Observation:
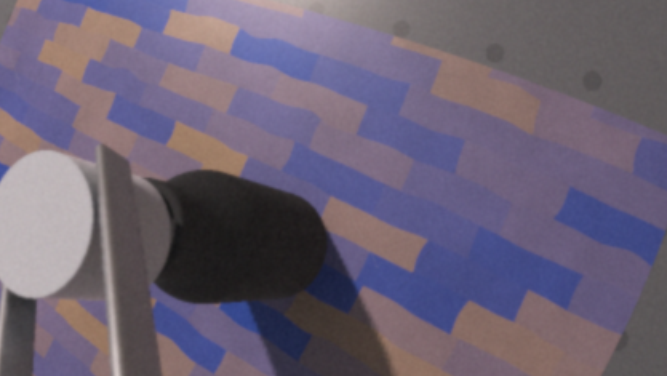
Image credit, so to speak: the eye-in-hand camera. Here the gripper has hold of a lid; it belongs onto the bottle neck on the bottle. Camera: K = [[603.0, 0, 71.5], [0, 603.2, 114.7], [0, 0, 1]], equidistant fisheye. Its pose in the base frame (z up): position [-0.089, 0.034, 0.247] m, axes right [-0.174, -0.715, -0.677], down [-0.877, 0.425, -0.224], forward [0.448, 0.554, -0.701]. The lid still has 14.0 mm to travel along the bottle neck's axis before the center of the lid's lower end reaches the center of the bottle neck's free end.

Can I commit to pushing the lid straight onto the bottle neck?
No. Shift the lid 3.2 mm toward the top of the picture and 3.3 mm away from the viewer. Then push it straight on.
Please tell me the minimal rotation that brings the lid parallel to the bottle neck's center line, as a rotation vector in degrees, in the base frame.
[-1, -1, 0]
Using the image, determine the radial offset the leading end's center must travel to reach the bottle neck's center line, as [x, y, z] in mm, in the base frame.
[4.3, 1.7, 0.0]
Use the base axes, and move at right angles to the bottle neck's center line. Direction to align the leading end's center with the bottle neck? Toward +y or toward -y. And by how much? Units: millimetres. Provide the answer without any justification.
+y, 1.7 mm
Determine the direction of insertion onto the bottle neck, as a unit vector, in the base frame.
[0.00, 0.00, -1.00]
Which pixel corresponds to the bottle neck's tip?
(138, 228)
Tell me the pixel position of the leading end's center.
(116, 237)
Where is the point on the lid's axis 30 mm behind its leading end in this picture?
(40, 224)
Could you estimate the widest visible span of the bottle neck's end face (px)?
100 px
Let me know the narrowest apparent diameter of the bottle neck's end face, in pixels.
80 px
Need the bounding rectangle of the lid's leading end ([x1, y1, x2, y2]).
[69, 173, 170, 300]
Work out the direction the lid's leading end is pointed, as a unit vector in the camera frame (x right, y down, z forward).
[0.67, 0.25, 0.70]
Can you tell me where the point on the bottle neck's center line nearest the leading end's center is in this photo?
(109, 224)
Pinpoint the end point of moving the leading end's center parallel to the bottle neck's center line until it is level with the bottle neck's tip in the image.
(146, 240)
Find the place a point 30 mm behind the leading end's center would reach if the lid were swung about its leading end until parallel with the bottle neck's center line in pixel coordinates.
(39, 227)
